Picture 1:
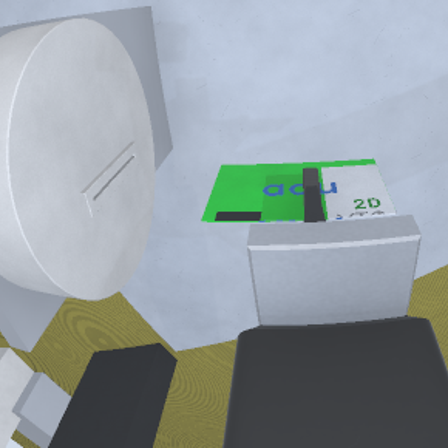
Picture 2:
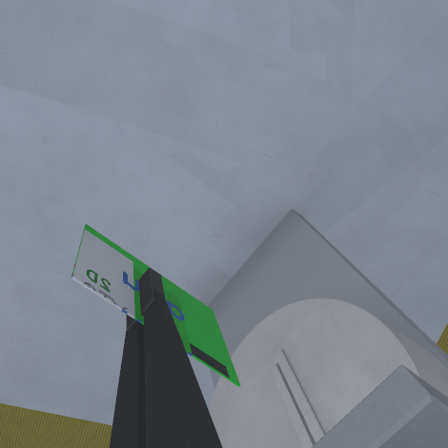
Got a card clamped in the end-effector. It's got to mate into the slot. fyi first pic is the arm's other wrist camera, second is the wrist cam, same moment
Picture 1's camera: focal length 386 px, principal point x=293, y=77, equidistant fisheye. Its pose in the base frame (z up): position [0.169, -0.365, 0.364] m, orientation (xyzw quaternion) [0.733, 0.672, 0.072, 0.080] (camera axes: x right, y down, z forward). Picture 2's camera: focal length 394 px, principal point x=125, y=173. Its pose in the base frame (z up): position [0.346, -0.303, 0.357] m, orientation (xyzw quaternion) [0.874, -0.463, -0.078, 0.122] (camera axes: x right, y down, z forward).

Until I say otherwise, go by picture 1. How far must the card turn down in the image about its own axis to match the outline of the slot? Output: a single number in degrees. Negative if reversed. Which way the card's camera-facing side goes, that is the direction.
-2

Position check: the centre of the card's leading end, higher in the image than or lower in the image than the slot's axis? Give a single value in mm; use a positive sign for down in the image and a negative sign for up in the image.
+9

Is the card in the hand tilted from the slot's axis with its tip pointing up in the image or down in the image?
Up

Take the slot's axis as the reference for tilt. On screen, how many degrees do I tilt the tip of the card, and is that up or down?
2°, down

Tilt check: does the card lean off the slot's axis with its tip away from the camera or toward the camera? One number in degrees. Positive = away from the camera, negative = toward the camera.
-1

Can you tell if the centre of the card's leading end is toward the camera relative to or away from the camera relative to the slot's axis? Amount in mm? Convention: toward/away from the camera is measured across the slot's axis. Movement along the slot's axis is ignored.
3 mm away
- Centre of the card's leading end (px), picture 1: x=212, y=190
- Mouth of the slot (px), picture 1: x=116, y=175
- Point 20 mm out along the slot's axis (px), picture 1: x=150, y=174
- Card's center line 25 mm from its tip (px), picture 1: x=261, y=189
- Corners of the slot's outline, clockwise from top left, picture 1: x=134, y=154, x=135, y=156, x=95, y=200, x=94, y=197
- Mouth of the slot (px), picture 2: x=294, y=402
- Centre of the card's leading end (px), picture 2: x=224, y=343
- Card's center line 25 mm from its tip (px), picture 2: x=184, y=316
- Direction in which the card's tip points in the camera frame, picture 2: [0.80, 0.58, 0.15]
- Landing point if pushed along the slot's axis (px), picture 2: x=307, y=393
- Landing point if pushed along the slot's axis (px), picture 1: x=119, y=191
